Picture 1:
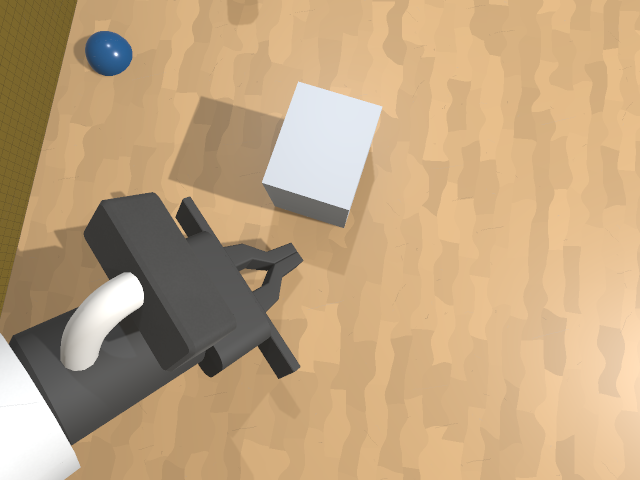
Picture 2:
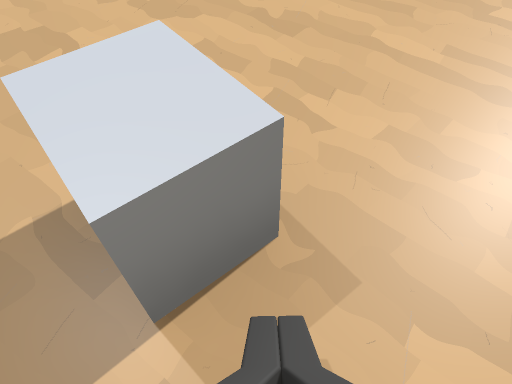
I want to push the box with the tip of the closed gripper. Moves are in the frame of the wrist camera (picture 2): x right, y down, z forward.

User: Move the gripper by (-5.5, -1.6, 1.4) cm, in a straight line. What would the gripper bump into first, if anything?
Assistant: The box
